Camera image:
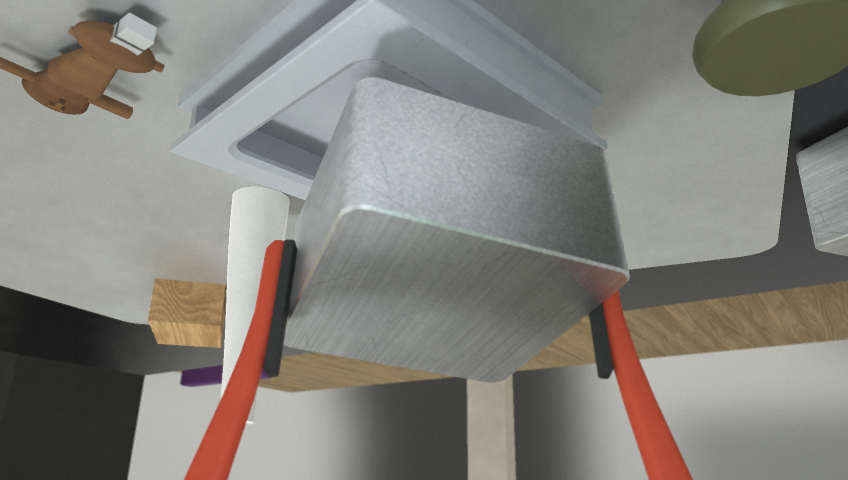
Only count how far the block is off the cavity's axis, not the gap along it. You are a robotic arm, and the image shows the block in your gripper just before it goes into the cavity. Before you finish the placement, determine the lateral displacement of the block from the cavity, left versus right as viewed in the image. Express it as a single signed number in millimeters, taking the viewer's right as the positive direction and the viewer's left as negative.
+14.6 mm
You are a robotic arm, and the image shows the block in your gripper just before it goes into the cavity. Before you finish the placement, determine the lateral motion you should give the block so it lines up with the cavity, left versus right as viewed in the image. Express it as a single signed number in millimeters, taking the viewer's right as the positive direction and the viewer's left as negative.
-14.6 mm
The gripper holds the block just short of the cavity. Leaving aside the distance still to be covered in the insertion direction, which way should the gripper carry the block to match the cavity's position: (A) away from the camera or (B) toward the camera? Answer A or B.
A
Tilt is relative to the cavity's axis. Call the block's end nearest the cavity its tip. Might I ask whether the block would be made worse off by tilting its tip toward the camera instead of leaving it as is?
No
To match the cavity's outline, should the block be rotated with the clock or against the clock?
with
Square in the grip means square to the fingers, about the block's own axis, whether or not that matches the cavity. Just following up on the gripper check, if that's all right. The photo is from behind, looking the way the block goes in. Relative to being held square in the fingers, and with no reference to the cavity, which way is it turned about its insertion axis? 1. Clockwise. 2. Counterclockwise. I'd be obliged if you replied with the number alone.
1
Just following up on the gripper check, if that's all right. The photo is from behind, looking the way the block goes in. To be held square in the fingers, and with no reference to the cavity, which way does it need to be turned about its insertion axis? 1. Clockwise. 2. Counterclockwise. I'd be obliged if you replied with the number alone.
2
